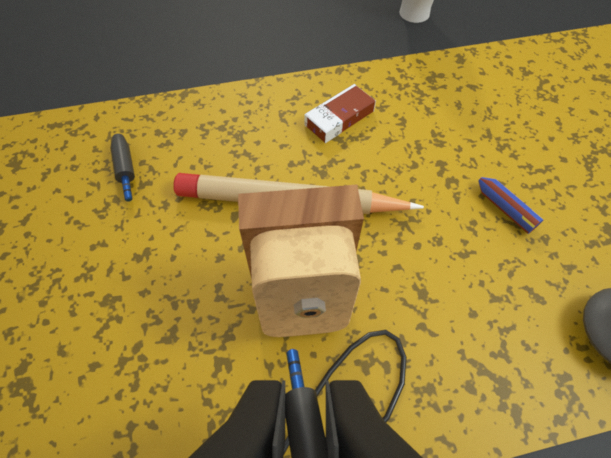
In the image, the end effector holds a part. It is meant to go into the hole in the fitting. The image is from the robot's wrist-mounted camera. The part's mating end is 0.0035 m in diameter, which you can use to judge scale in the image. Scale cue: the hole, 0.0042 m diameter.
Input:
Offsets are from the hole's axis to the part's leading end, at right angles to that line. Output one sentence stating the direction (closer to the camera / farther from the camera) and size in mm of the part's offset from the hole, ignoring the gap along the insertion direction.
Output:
The part is 10.4 mm closer to the camera.

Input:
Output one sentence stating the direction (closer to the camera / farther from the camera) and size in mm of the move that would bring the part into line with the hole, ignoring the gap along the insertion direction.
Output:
Move it 10.4 mm farther from the camera.

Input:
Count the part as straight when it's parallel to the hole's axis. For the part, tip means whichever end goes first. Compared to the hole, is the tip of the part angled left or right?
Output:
Left.

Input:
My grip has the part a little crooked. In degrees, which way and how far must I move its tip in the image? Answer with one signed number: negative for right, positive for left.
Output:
-5°

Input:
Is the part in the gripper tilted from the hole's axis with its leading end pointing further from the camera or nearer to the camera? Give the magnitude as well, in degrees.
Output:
19 degrees further

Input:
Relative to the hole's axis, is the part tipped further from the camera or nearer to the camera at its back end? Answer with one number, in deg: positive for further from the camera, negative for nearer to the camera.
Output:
-19

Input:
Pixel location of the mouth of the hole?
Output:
[310, 313]

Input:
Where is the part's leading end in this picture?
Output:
[291, 351]

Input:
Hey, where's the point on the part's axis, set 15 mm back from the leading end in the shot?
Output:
[300, 399]

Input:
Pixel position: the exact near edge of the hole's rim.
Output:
[310, 311]

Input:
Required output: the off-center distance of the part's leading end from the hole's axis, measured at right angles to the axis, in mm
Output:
12.4
